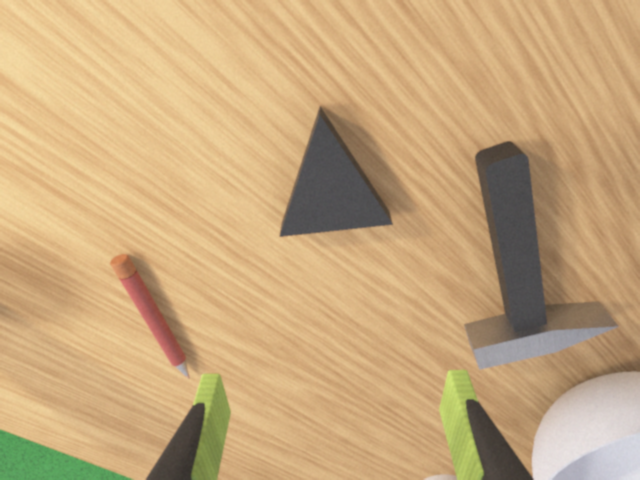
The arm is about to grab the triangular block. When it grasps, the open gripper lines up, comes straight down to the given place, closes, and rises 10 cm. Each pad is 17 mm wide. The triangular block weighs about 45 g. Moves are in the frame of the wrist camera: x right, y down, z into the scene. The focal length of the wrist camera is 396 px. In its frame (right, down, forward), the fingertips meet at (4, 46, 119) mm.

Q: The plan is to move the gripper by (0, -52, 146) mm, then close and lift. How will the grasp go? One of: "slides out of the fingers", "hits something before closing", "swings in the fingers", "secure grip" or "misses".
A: hits something before closing

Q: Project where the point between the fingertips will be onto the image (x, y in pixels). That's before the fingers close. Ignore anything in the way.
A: (326, 229)

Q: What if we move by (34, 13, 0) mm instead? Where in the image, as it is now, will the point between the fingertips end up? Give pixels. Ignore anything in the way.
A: (447, 434)

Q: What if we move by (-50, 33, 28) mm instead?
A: (195, 451)
